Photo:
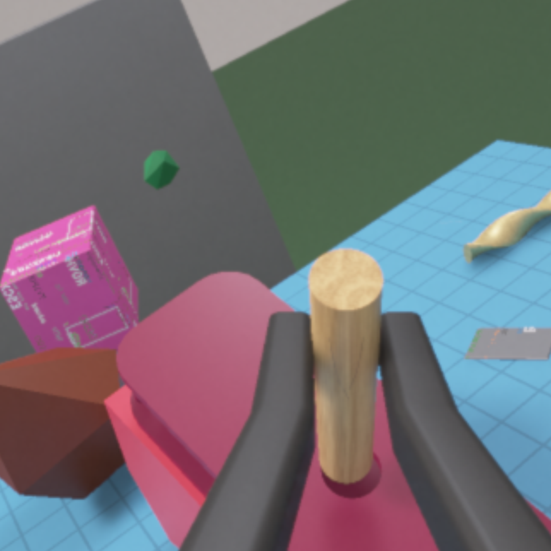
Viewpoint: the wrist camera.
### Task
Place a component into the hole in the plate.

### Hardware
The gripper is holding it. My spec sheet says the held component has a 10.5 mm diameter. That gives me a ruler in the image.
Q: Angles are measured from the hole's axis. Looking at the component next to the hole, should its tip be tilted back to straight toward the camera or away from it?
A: Its tip should be tilted back toward the camera.
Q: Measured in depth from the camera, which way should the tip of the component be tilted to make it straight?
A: Toward the camera
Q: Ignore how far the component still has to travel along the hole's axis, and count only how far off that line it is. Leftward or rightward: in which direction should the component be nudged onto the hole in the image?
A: Rightward
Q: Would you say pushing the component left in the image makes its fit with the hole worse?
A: Yes
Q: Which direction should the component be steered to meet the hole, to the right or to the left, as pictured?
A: It should be steered to the right.
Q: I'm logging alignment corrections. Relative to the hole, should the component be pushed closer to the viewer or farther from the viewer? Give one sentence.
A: It should be pushed farther from the viewer.
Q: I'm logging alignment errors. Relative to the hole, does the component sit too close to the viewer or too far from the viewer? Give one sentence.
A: It sits too close to the viewer.
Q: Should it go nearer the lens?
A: No
